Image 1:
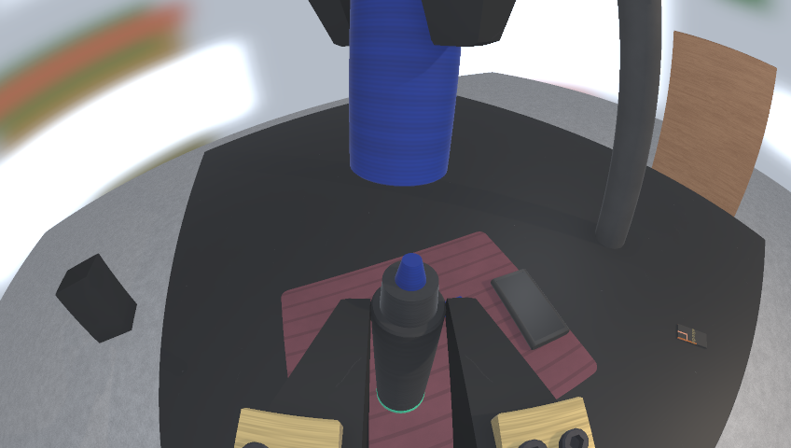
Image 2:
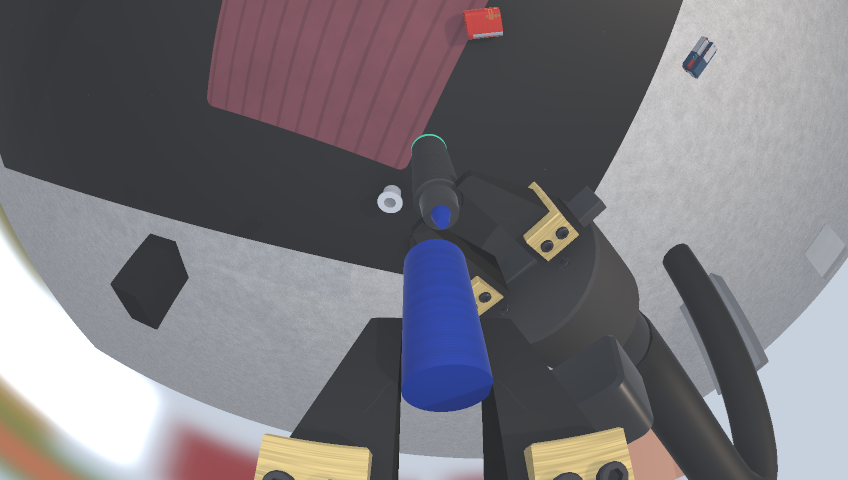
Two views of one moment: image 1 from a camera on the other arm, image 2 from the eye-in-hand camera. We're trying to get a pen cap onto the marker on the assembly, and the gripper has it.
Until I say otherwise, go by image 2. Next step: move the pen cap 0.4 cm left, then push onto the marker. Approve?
Not yet. That move goes the wrong way. Swing the pen cap's back end 3° to the far side, pivoting on its leading end. Move the pen cap 0.4 cm right. Then slide it straight on.
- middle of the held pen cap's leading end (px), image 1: (398, 165)
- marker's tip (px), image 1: (412, 259)
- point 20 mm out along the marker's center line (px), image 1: (418, 175)
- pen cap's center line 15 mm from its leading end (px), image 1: (403, 81)
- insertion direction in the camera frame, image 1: [-0.01, 0.80, 0.60]
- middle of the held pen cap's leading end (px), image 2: (434, 264)
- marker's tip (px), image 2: (442, 223)
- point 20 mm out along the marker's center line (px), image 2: (449, 260)
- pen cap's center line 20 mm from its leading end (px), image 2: (440, 315)
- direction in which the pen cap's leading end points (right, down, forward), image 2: [-0.03, -0.52, 0.85]
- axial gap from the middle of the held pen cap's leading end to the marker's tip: 2.1 cm
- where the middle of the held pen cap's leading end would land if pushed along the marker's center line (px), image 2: (430, 225)
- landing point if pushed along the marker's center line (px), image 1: (396, 251)
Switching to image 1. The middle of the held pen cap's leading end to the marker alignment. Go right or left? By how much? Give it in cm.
0.3 cm right
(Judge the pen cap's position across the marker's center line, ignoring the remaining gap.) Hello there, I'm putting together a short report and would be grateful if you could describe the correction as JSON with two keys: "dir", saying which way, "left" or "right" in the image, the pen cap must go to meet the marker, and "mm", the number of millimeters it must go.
{"dir": "right", "mm": 3}
